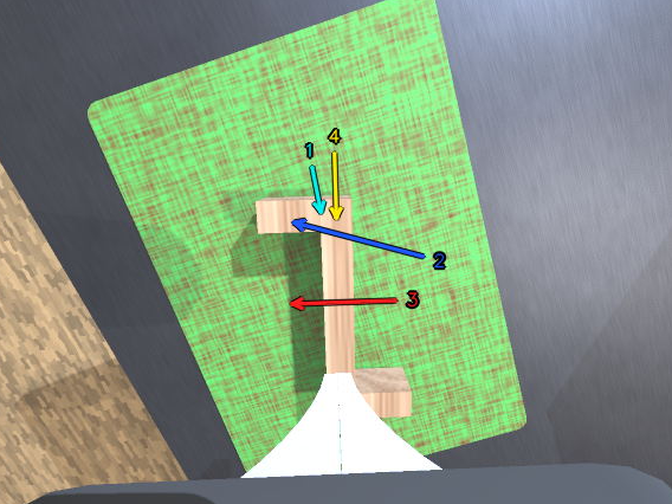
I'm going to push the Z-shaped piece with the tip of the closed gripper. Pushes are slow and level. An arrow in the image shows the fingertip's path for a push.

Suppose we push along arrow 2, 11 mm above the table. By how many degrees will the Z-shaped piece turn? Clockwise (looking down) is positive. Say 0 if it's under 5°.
-24
